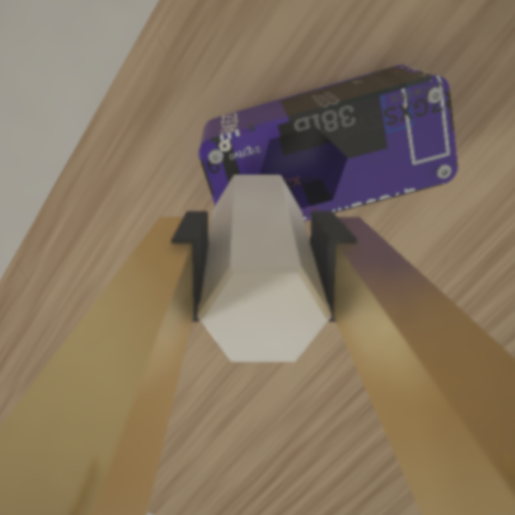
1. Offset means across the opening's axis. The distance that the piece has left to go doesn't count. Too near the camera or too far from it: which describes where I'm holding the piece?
Too far from it.
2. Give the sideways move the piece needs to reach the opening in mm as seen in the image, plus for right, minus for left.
+17 mm
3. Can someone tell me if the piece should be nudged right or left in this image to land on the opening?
It should be nudged right.
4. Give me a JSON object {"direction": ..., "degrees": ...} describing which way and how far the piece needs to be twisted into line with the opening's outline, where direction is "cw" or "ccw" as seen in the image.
{"direction": "ccw", "degrees": 16}
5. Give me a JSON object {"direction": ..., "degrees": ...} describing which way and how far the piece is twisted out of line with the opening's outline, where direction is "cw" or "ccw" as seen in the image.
{"direction": "cw", "degrees": 16}
